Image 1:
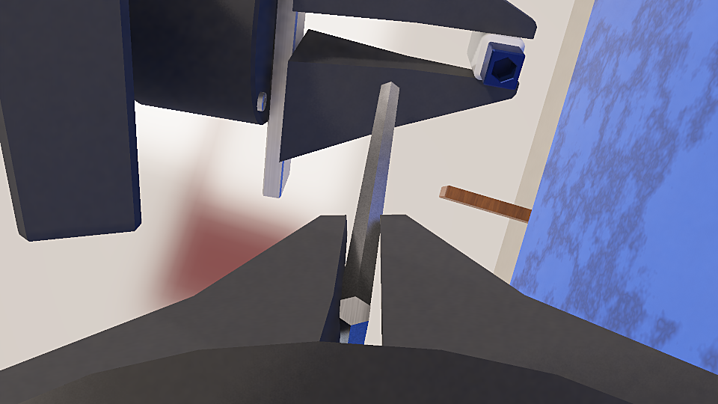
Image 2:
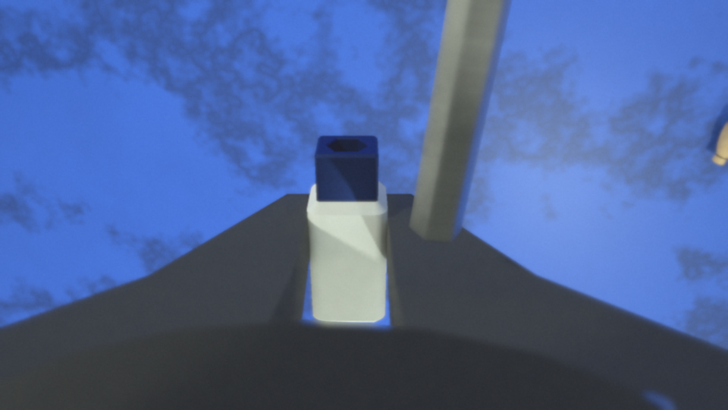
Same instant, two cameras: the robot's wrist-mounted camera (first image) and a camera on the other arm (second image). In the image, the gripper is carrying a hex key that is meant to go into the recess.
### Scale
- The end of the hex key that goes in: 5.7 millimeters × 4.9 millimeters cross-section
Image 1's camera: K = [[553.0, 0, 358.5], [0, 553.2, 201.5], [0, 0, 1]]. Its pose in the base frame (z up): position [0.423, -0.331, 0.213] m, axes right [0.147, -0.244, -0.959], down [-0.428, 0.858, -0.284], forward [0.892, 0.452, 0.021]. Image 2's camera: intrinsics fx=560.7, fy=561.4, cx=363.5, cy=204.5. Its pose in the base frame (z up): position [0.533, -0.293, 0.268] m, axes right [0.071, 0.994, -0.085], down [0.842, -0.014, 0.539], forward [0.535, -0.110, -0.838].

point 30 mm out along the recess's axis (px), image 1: [525, 112]
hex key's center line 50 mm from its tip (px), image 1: [371, 199]
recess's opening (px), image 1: [504, 70]
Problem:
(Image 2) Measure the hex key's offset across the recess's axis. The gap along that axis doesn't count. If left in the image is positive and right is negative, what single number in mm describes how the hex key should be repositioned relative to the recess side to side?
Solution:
+11.5 mm
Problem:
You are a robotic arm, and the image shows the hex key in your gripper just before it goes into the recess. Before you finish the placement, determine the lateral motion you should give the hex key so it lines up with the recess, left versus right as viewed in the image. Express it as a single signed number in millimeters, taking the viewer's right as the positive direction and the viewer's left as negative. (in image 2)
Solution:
-11.5 mm
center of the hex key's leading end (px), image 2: [434, 230]
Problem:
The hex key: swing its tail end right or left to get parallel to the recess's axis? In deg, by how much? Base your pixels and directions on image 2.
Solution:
left, 6°
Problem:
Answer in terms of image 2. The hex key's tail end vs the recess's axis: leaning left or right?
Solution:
right
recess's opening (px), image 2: [347, 144]
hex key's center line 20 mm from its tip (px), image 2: [470, 48]
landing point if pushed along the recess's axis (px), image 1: [389, 89]
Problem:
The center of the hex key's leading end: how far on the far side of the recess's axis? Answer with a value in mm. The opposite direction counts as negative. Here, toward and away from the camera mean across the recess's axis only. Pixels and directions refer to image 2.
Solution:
-28.0
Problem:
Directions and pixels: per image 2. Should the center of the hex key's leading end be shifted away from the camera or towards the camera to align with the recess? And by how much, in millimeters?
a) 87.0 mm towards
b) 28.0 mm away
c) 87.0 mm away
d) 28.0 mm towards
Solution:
b
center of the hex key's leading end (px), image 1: [389, 90]
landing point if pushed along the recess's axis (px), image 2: [434, 237]
